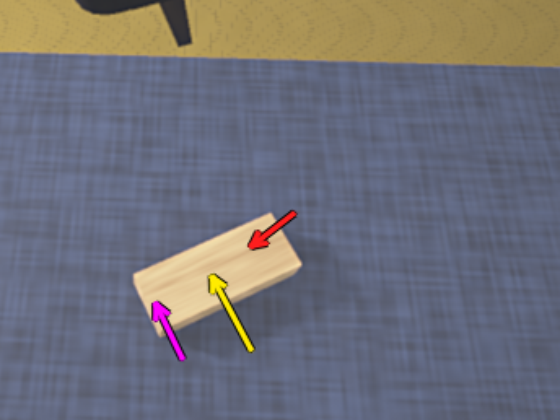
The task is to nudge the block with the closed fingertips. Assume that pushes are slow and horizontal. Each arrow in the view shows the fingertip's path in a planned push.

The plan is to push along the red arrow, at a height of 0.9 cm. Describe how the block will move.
It slides along with almost no turn.
